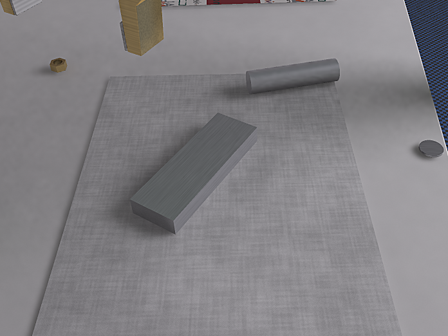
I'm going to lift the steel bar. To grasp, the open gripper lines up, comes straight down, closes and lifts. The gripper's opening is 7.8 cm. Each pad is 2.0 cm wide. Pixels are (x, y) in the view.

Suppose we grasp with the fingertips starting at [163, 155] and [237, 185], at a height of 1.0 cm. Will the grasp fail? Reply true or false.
false
